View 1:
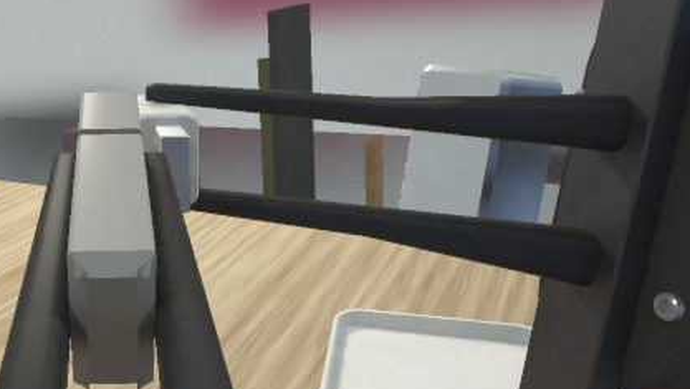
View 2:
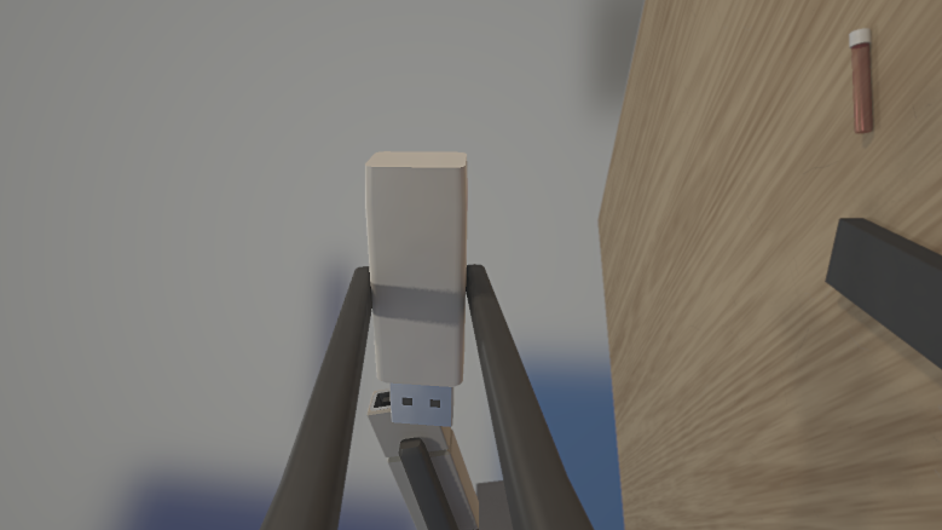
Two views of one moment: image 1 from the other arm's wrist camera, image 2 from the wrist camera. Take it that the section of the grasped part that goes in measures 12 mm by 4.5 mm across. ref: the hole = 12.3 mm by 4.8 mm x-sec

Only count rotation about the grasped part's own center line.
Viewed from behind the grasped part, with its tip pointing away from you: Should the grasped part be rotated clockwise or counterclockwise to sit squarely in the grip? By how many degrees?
counterclockwise, 8 degrees

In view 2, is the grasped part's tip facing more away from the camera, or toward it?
away
